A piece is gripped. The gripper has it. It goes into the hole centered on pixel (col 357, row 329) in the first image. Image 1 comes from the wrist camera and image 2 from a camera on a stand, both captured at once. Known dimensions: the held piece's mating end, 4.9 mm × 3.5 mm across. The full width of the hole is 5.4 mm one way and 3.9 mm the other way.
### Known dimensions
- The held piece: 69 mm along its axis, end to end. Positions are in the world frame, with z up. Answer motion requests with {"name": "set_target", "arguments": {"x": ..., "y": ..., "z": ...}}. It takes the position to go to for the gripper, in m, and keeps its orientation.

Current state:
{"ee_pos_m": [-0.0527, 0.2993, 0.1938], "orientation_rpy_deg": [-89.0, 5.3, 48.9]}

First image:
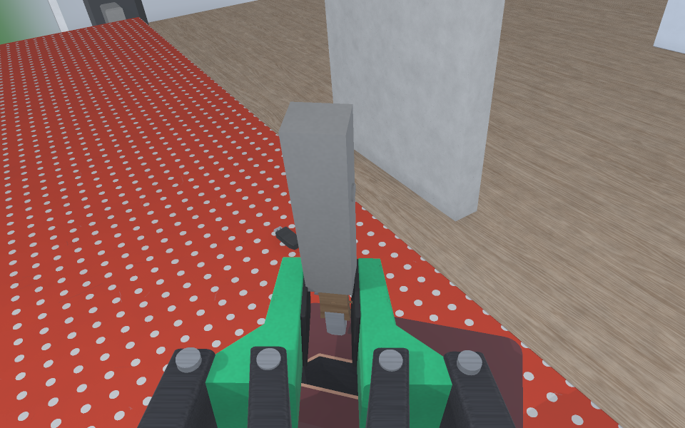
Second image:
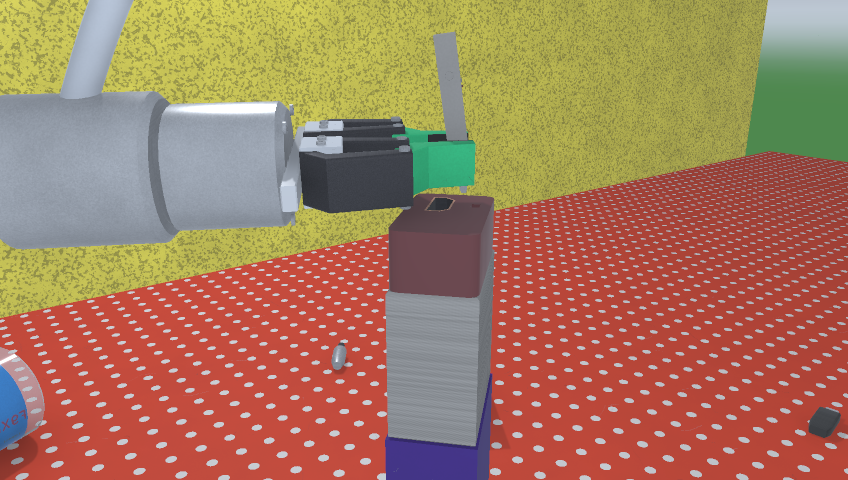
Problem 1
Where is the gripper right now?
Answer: [-0.0527, 0.2993, 0.1938]
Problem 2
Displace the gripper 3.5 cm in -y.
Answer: {"name": "set_target", "arguments": {"x": -0.0527, "y": 0.2643, "z": 0.1938}}
